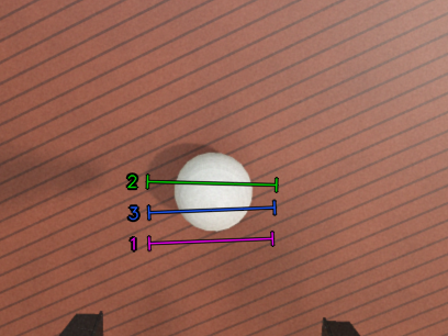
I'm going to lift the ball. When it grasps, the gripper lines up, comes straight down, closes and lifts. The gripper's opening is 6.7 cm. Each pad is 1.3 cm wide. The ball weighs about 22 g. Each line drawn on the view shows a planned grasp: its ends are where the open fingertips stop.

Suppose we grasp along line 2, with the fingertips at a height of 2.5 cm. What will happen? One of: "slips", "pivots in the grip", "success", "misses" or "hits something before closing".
success
